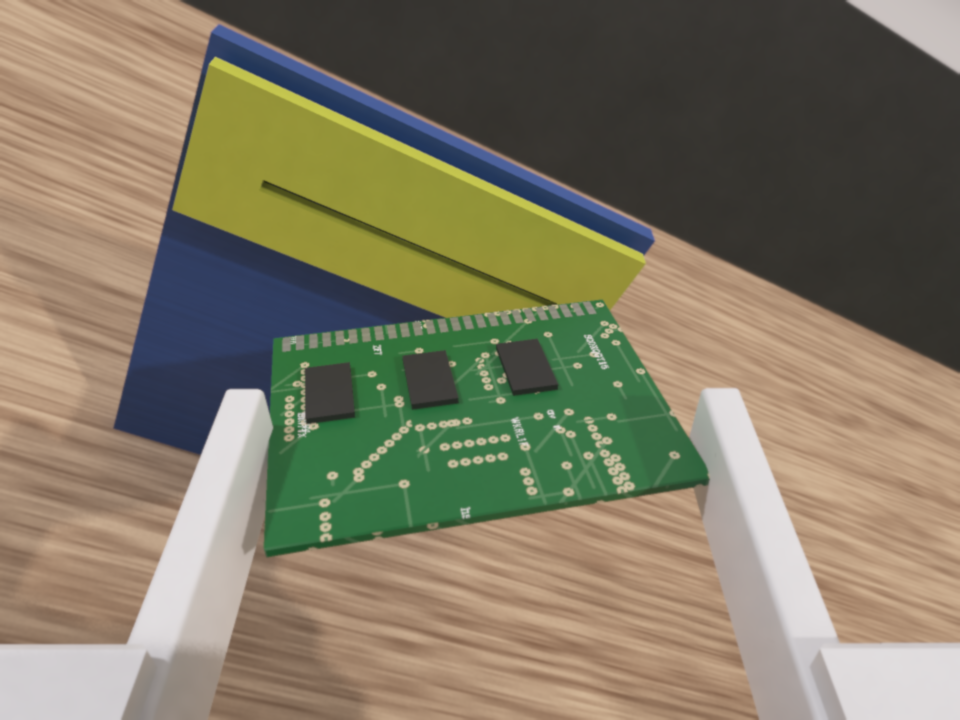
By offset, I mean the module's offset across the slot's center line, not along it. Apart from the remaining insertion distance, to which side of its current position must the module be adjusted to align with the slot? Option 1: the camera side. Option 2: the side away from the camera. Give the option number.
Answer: 1
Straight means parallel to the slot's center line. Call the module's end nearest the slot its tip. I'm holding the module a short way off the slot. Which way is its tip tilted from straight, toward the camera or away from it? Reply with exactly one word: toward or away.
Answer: away
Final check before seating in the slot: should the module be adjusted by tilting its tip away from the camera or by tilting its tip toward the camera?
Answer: It should be adjusted by tilting its tip 5° toward the camera.
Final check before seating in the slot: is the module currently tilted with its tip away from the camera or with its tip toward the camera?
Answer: It is tilted with its tip 5° away from the camera.
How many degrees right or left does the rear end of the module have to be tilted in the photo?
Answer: 11° left.
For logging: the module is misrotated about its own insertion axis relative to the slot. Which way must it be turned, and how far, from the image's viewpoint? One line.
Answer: clockwise 27 degrees
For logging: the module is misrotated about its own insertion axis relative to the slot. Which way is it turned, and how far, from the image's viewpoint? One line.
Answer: counterclockwise 27 degrees
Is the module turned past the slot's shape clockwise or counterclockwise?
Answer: counterclockwise
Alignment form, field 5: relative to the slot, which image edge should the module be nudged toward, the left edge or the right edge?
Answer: Left edge
